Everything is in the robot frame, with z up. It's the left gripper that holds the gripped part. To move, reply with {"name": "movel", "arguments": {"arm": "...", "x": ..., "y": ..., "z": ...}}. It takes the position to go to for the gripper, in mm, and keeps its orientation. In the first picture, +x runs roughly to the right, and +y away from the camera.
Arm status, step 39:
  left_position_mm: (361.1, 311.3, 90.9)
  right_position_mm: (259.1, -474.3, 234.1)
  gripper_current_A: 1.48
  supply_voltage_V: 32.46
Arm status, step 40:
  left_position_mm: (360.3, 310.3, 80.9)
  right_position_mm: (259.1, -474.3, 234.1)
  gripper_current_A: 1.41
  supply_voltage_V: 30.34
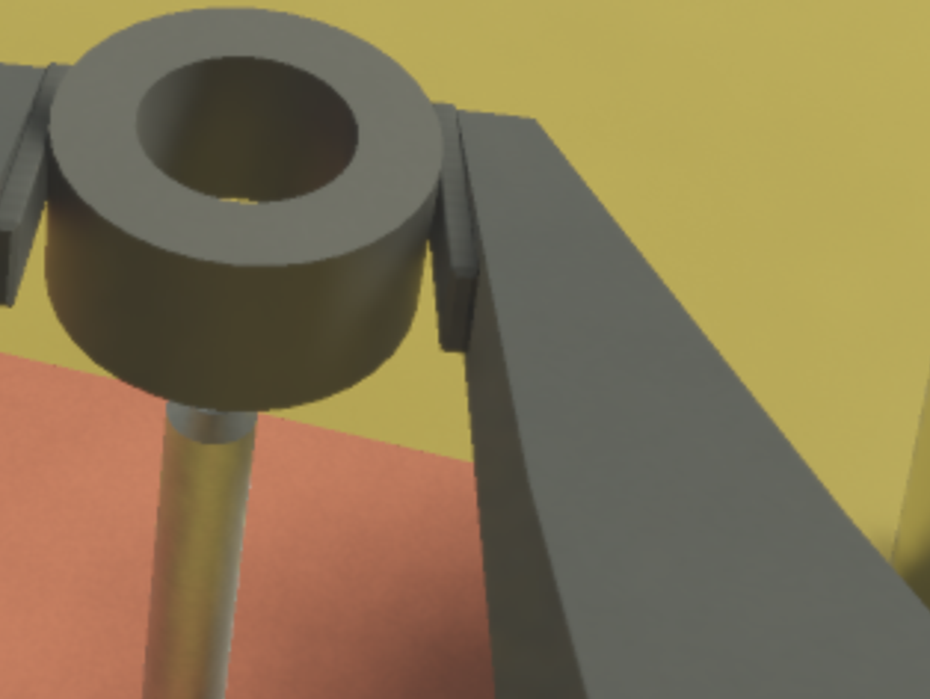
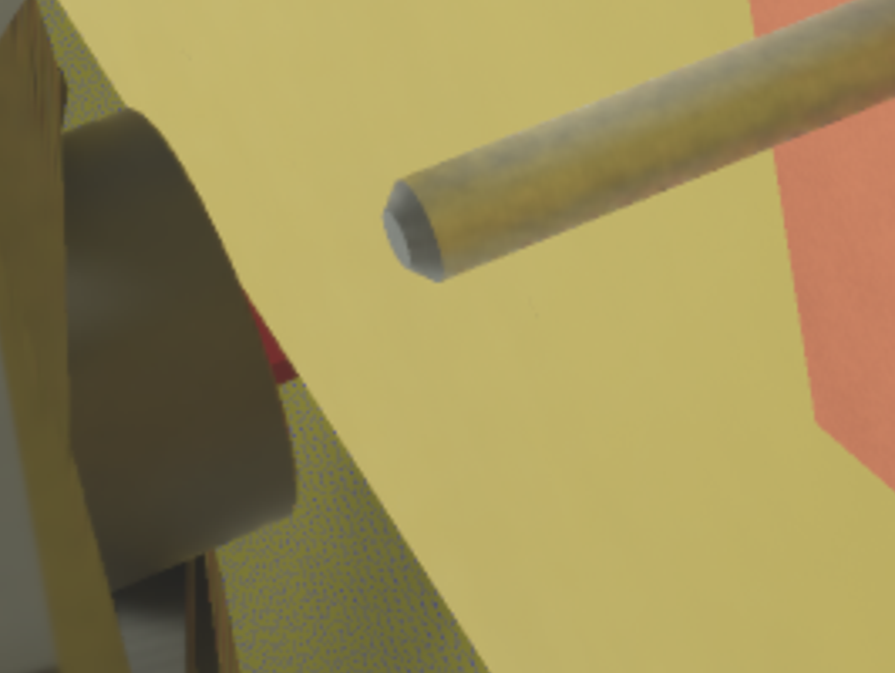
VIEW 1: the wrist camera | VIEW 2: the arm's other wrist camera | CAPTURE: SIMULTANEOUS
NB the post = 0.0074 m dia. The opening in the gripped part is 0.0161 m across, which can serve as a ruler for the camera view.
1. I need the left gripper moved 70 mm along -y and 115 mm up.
{"name": "movel", "arguments": {"arm": "left", "x": 360.3, "y": 240.3, "z": 195.9}}
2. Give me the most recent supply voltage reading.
30.34 V
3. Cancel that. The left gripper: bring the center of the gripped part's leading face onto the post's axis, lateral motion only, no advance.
{"name": "movel", "arguments": {"arm": "left", "x": 359.8, "y": 310.6, "z": 80.9}}
